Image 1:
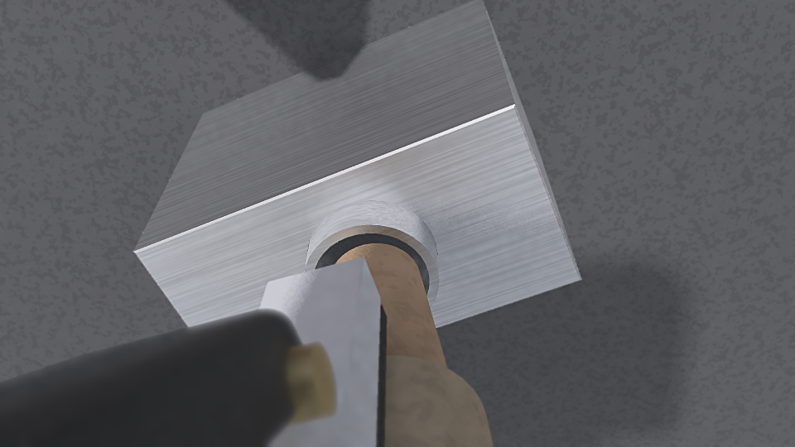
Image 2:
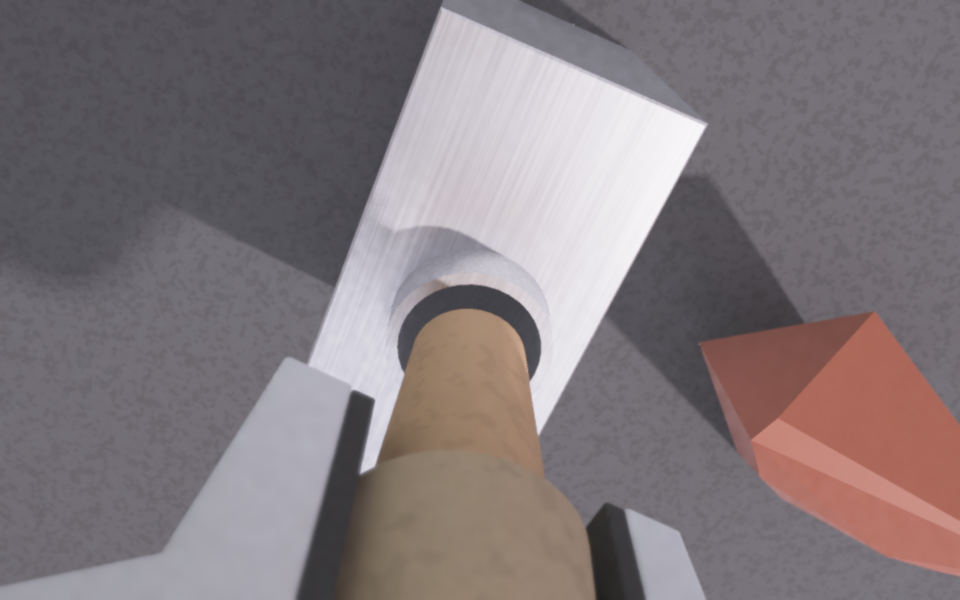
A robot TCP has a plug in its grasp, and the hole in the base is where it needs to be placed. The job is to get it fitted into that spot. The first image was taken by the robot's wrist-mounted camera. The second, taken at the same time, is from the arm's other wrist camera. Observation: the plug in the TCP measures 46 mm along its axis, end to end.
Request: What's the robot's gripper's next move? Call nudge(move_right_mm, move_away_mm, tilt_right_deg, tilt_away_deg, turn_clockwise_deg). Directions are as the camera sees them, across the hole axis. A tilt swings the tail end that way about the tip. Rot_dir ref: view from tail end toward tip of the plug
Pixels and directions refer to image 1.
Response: nudge(-0.6, 0.5, -4, 1, 0)
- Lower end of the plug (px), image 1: [375, 282]
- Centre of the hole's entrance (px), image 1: [371, 282]
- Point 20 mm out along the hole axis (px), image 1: [367, 376]
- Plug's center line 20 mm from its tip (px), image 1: [381, 373]
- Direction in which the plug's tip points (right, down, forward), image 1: [-0.06, -0.50, 0.86]
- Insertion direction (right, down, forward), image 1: [0.00, -0.52, 0.85]
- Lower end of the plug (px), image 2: [468, 357]
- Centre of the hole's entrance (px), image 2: [469, 349]
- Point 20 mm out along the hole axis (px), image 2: [466, 452]
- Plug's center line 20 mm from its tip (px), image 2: [459, 473]
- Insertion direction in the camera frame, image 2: [0.00, -0.43, 0.90]
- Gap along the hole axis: 0.6 mm
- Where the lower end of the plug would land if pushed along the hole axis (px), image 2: [468, 355]
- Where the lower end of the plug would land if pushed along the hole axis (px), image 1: [375, 279]

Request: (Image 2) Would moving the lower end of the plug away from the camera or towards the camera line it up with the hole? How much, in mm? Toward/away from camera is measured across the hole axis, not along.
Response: 0.8 mm towards

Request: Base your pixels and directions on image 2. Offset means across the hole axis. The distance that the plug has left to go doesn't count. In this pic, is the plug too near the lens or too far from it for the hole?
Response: Too far

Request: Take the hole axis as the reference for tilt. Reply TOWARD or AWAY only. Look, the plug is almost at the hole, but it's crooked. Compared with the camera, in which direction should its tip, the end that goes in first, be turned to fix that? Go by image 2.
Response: AWAY

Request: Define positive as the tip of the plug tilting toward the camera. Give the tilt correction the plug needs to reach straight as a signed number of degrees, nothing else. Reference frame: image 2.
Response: -4
